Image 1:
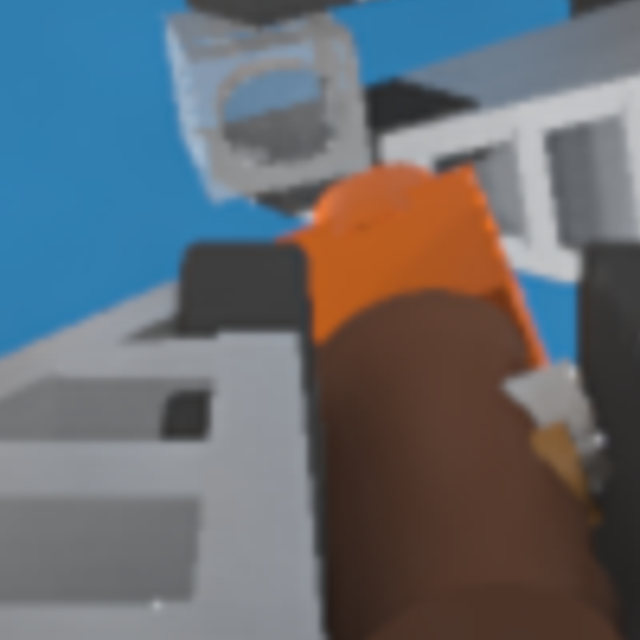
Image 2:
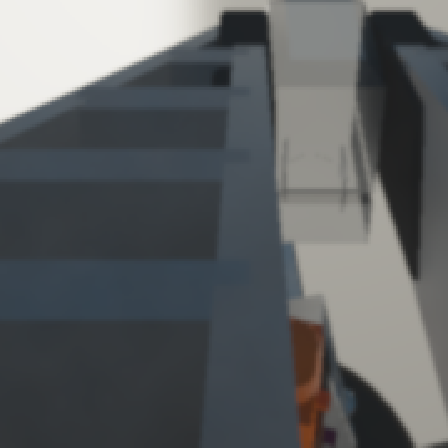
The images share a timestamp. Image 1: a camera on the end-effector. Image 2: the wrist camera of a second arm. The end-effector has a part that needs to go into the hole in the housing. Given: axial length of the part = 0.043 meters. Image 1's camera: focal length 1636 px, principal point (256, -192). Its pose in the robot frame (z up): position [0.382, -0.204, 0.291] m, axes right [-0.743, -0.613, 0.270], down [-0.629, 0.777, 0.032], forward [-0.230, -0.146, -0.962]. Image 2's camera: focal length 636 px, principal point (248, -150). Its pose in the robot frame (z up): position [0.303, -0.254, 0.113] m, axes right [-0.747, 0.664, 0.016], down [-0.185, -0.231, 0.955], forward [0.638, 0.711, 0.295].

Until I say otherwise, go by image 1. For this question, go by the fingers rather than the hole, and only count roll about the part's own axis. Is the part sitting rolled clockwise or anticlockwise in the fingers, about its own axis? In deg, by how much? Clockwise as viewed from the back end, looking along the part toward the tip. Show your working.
Across its tip, its midline runs from (317, 240) to (445, 191)
Square in the fingers, that would run from (313, 215) to (449, 215)
So it's rolled about 22° anticlockwise
Final answer: Anticlockwise, 22°
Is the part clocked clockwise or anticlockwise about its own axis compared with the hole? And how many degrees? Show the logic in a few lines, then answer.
Across its tip, its midline runs from (317, 240) to (445, 191)
Matched to the hole, that would run from (313, 225) to (449, 205)
So it's rolled about 13° anticlockwise
Final answer: Anticlockwise, 13°
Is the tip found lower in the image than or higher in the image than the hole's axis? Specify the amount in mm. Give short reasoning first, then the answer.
Tip at (381, 215), hole at (282, 117)
Gap along the axis ≈ 30.5 mm
Pushed straight in, it lands at (294, 101)
Its miss has a component of 15.8 px toward the top of the picture
Scale that way ≈ 13.06 px/mm
Offset = 15.8 / 13.06 = 1.2 mm
Final answer: Higher, 1.2 mm
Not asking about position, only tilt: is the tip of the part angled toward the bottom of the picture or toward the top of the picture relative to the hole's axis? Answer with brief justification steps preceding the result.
Tip at (381, 215)
30 mm back along its center line: (437, 489)
If it were straight, that would be at (546, 432)
The difference has a component of 54.5 px toward the bottom of the picture
At about 25.01 px/mm, that's 54.5 / 25.01 = 2.2 mm
Its back end leans asin(2.2 / 30) = 4° that way, so its tip points toward the top of the picture
Final answer: Up
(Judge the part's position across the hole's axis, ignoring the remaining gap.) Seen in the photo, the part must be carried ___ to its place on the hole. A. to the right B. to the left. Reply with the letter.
B
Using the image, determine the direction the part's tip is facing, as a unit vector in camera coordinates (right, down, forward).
[0.00, -0.11, 0.99]
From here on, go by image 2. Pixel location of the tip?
(296, 352)
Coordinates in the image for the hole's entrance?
(312, 190)
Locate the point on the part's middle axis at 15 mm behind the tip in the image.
(297, 392)
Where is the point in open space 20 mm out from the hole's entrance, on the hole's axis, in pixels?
(306, 295)
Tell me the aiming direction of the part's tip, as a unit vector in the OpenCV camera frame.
[-0.05, -0.83, -0.55]
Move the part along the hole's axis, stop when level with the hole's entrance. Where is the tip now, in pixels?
(304, 199)
